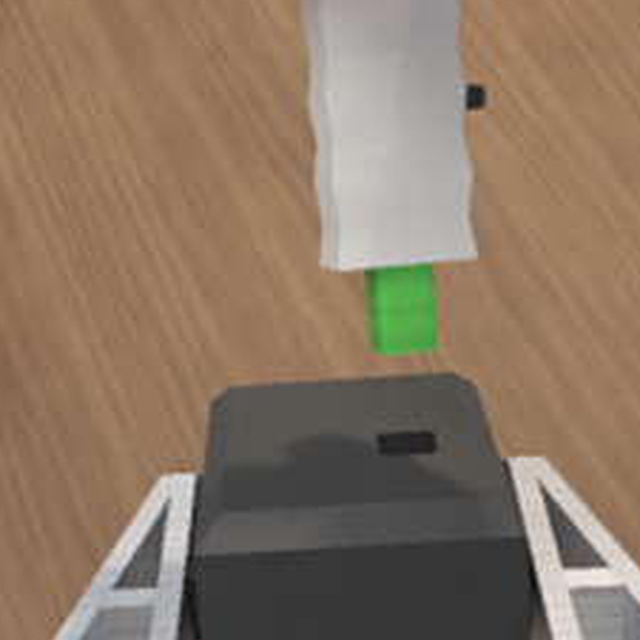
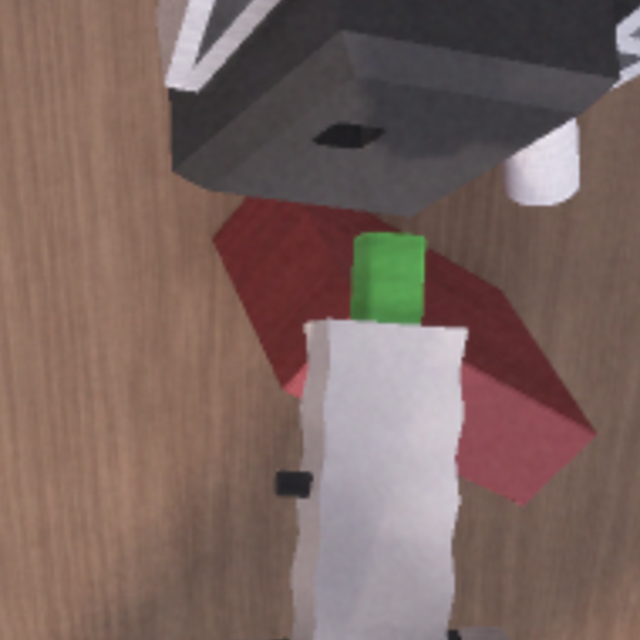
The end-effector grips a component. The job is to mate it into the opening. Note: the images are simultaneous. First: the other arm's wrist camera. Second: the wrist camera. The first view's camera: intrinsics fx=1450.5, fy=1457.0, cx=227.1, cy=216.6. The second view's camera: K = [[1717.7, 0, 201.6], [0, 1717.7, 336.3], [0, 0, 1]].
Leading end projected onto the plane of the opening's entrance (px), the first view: (410, 468)
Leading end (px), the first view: (403, 349)
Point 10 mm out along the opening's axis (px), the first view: (400, 334)
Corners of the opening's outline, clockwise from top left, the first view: (375, 432), (433, 428), (439, 452), (379, 456)
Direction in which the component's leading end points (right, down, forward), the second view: [0.06, -1.00, 0.06]
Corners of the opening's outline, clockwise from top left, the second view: (307, 144), (336, 122), (389, 130), (359, 151)
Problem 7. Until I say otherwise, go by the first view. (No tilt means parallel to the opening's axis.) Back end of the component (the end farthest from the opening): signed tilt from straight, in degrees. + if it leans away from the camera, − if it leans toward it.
13.1°
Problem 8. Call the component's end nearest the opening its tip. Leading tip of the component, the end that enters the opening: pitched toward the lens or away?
Toward the lens
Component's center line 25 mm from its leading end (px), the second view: (373, 548)
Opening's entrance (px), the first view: (406, 442)
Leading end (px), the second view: (389, 236)
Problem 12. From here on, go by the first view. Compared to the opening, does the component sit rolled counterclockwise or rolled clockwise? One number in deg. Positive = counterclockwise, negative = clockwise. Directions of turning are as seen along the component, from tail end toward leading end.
11.9
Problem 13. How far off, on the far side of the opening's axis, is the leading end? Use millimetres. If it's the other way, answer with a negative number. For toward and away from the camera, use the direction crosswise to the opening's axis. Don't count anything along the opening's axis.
-5
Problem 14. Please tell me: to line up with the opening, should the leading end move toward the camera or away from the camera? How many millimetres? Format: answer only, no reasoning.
Away, 5 mm
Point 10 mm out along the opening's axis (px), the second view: (355, 249)
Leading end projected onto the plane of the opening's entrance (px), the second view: (381, 114)
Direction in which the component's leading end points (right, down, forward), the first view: [0.08, 1.00, 0.04]
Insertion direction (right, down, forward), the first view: [0.08, 0.96, 0.26]
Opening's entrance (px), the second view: (348, 137)
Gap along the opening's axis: 11 mm
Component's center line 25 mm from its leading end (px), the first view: (381, 44)
